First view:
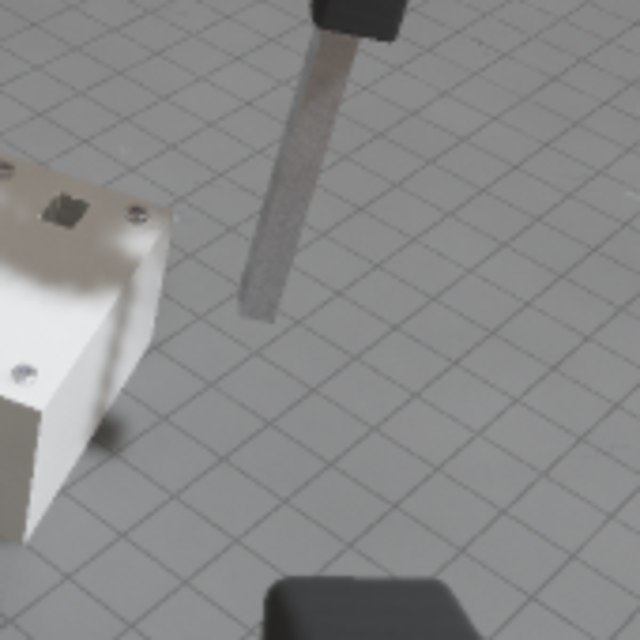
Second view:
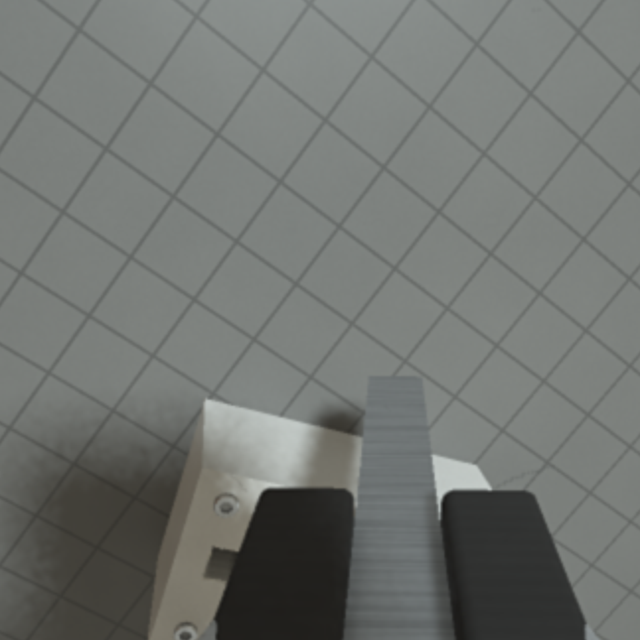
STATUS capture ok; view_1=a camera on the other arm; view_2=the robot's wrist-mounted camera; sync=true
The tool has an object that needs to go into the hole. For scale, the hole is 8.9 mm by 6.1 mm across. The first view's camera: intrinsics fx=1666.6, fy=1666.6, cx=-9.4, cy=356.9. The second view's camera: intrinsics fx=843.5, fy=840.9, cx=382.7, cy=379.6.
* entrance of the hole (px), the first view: [65, 209]
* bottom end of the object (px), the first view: [255, 307]
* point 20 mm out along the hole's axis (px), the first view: [78, 114]
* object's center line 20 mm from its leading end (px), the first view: [288, 197]
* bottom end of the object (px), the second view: [395, 393]
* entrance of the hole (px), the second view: [233, 567]
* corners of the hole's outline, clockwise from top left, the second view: [212, 547], [263, 557], [253, 587], [203, 578]
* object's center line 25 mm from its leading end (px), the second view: [395, 449]
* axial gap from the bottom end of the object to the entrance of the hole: 5.0 mm
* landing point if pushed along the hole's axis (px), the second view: [389, 382]
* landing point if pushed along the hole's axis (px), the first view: [249, 331]
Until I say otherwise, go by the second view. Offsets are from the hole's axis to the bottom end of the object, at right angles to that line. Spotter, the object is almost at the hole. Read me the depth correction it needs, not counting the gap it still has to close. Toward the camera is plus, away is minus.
-27.3 mm
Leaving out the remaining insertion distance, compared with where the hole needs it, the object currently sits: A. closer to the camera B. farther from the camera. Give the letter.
A
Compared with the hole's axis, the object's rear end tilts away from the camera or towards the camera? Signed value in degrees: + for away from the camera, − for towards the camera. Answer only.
-6
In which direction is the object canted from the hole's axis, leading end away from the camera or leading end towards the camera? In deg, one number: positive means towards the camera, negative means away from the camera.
-6
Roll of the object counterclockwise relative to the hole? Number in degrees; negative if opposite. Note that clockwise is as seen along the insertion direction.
+18
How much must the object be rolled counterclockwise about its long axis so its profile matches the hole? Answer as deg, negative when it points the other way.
-18
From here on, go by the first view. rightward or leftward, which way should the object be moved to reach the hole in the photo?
leftward
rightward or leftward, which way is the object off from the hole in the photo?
rightward
